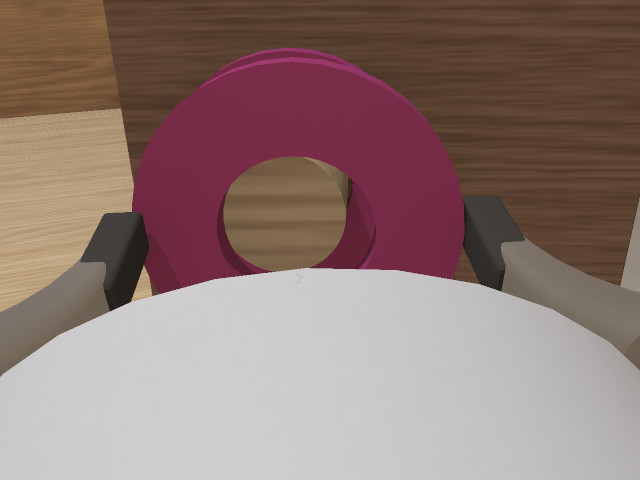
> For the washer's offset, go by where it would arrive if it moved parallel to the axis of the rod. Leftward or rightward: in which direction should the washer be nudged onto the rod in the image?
Leftward
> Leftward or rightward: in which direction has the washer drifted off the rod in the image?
Rightward
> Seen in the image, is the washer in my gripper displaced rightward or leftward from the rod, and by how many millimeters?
Rightward, 3.4 mm
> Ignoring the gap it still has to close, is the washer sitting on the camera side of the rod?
Yes
